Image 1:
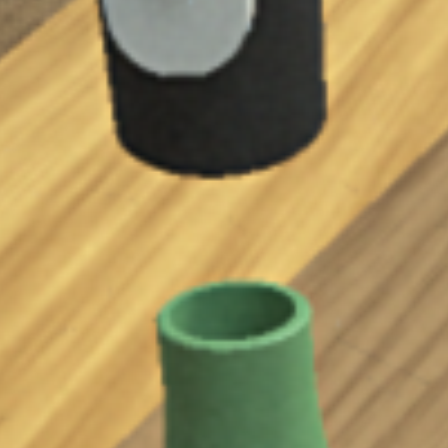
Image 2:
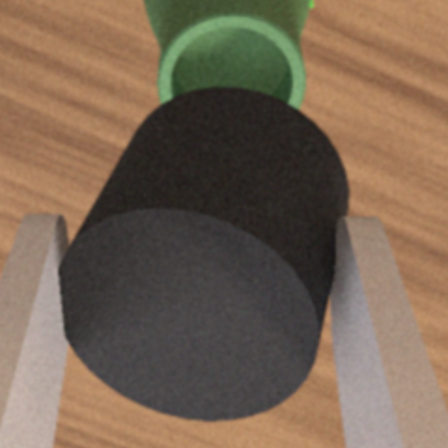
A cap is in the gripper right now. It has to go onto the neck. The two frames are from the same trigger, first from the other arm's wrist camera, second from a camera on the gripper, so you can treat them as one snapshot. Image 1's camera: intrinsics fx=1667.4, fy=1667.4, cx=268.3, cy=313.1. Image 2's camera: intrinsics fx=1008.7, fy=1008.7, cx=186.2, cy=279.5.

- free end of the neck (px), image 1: (232, 311)
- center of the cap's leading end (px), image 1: (220, 118)
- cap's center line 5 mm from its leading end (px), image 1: (217, 84)
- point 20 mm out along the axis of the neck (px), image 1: (220, 171)
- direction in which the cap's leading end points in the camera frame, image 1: [0.05, 0.77, 0.64]
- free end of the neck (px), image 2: (231, 85)
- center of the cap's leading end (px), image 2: (234, 189)
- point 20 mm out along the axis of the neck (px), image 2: (234, 155)
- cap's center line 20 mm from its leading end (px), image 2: (194, 293)
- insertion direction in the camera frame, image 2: [0.02, -0.58, 0.81]
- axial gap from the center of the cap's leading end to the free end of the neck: 27 mm
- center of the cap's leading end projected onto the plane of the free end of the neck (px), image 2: (230, 89)
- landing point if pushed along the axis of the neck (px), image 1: (237, 312)
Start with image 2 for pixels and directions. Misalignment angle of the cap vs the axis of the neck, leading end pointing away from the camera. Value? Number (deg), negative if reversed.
-1
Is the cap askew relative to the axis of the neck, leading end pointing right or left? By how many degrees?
right, 13°
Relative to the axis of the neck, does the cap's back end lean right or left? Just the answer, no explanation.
left
